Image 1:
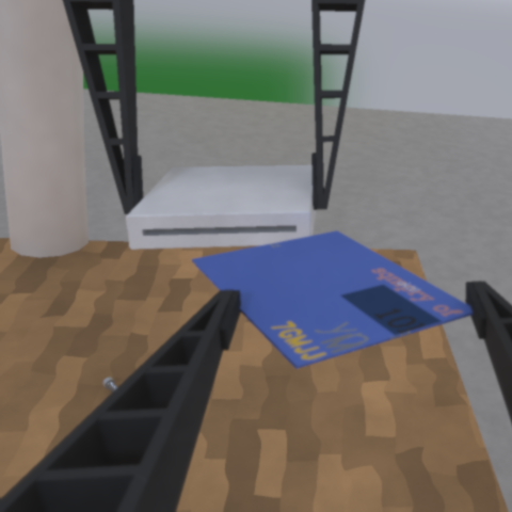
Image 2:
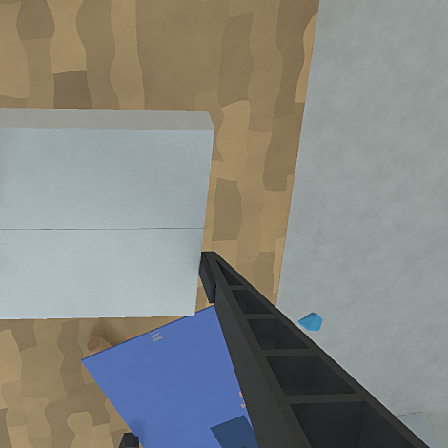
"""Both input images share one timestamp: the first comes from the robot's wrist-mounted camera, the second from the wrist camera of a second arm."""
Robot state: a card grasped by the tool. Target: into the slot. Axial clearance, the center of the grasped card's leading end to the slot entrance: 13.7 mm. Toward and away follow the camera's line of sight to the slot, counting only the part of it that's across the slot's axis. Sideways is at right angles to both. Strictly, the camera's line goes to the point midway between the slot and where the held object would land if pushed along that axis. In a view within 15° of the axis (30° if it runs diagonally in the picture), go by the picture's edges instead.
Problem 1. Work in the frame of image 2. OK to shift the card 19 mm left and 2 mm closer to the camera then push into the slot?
Not yet. Tilt the card's rear end 28 degrees left, pivoting on its tip. Then make that move, and slide it straight in.
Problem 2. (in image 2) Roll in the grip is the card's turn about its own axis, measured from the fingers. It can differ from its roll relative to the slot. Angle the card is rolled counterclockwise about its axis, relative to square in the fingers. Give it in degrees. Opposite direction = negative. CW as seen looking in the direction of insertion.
1
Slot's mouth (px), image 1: (220, 230)
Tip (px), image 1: (268, 245)
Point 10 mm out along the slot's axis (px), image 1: (215, 240)
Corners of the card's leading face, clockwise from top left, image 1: (195, 258), (333, 231), (333, 233), (195, 260)
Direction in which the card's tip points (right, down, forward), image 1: [-0.56, -0.21, 0.80]
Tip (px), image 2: (148, 331)
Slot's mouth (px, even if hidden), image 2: (94, 304)
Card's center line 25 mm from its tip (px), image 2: (177, 377)
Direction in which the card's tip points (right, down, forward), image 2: [-0.42, -0.80, -0.43]
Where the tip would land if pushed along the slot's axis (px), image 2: (150, 301)
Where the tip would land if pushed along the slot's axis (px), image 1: (272, 231)
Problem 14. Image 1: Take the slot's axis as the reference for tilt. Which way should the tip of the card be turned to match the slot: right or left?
Right
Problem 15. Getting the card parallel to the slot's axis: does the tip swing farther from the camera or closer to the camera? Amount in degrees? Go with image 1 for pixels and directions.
14 degrees closer
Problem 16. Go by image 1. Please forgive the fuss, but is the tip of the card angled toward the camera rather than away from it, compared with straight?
No
